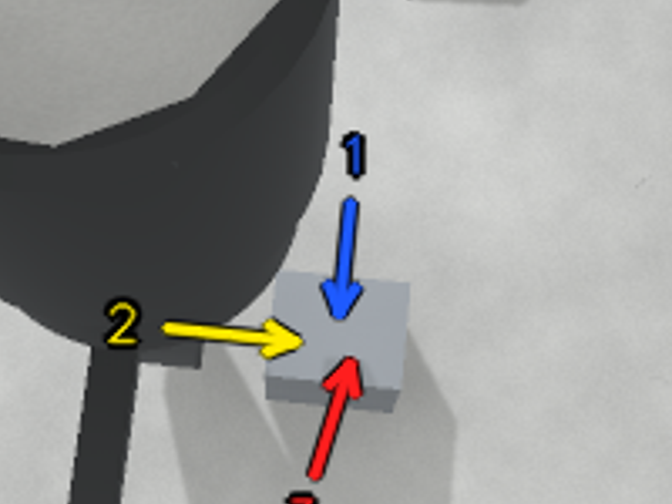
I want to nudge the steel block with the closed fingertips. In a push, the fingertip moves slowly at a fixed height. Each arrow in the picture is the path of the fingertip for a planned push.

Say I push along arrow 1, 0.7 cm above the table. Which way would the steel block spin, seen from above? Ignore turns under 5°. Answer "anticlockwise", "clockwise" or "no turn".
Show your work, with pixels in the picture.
The push goes from (350, 203) to (339, 313).
In the picture, it goes mostly down.
The center of mass is at (336, 343). Projected to the push's height, it's at (335, 350).
The push's line passes through the center of mass.
Pushing down, through the center of mass, slides it with almost no turn.
Answer: no turn
